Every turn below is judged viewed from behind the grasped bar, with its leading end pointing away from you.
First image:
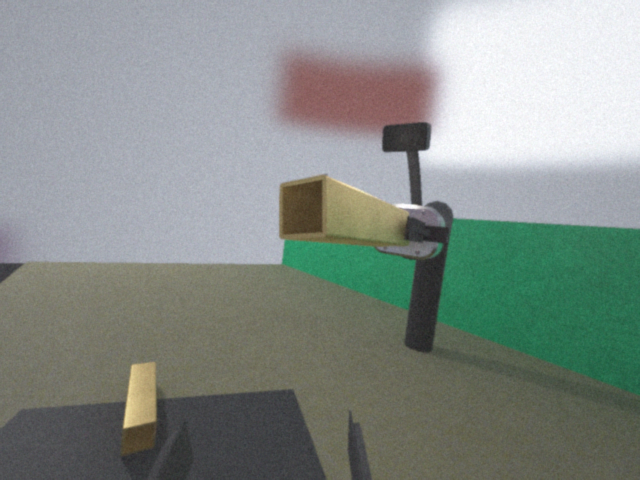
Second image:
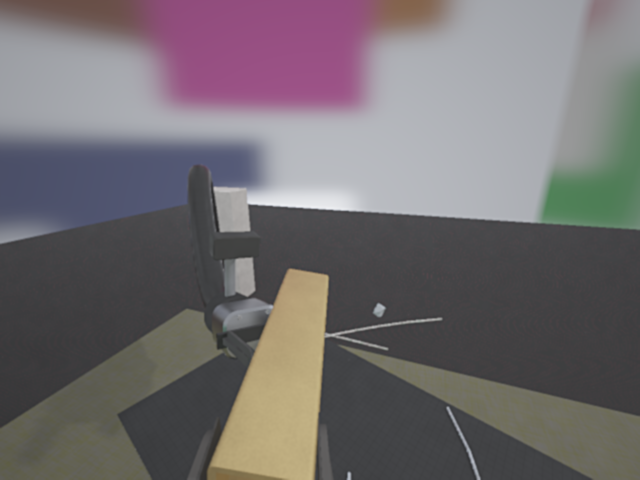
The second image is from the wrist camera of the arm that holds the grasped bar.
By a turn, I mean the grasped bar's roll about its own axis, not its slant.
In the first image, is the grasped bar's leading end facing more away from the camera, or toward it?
Toward

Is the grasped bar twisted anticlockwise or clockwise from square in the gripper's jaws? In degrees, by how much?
10° clockwise

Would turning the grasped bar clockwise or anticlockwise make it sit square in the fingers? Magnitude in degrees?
10° anticlockwise
